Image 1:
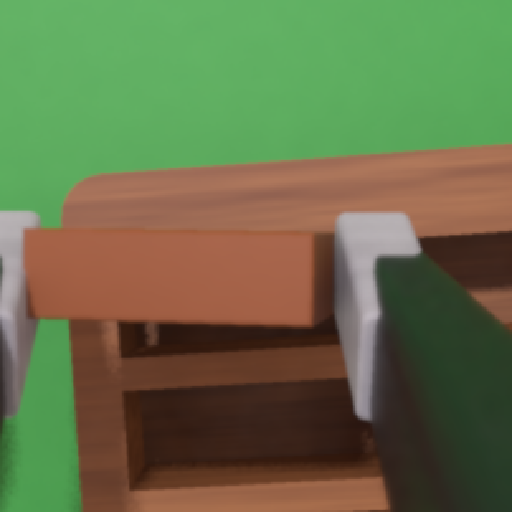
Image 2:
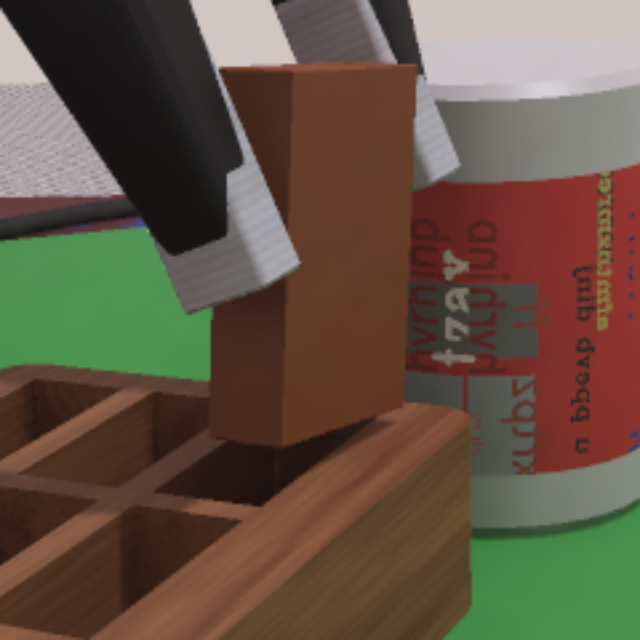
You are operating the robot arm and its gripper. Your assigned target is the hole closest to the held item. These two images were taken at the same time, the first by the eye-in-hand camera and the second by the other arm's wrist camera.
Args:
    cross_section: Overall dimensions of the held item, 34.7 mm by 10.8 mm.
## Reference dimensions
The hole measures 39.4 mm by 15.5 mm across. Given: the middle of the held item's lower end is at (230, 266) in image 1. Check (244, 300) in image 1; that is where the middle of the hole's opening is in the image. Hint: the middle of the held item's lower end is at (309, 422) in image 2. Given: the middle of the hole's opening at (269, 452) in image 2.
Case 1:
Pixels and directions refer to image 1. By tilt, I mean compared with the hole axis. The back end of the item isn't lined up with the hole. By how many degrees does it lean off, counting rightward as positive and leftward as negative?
-7°
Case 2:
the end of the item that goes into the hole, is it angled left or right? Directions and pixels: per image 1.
right
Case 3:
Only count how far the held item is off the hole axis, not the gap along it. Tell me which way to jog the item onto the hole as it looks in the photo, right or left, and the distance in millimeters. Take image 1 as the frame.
Right, 2 millimeters
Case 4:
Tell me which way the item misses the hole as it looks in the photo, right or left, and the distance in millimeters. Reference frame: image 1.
Left, 2 millimeters
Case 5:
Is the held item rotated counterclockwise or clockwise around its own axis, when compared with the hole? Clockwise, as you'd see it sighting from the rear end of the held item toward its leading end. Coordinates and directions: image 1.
Clockwise
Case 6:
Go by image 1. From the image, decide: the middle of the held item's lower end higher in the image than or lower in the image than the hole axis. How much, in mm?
Higher, 5 mm
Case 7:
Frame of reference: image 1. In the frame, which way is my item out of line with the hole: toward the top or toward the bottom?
top
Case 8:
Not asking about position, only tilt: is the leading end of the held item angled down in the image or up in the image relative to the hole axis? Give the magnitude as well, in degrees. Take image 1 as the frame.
0 deg
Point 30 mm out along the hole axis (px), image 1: (238, 310)
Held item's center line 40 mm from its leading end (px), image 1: (177, 274)
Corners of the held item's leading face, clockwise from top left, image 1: (118, 228), (347, 232), (346, 305), (117, 299)
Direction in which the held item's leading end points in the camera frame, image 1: [0.21, -0.04, 0.98]
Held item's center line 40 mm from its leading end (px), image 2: (319, 123)
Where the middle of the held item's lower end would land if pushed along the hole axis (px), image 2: (310, 453)
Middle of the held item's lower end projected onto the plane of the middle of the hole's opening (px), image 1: (231, 266)
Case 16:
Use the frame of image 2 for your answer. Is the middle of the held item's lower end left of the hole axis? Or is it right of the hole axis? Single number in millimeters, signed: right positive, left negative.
+5
